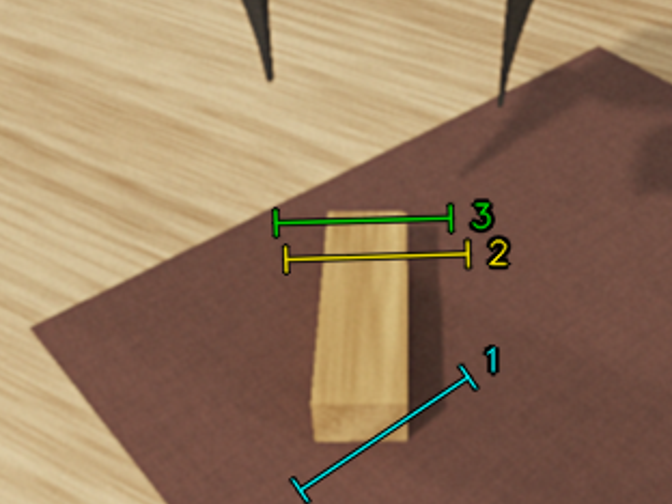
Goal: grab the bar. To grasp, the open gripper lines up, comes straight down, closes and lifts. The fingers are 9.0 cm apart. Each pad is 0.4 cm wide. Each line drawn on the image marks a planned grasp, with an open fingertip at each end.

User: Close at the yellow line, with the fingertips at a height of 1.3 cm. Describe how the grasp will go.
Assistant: It's held firmly, and lifts cleanly.
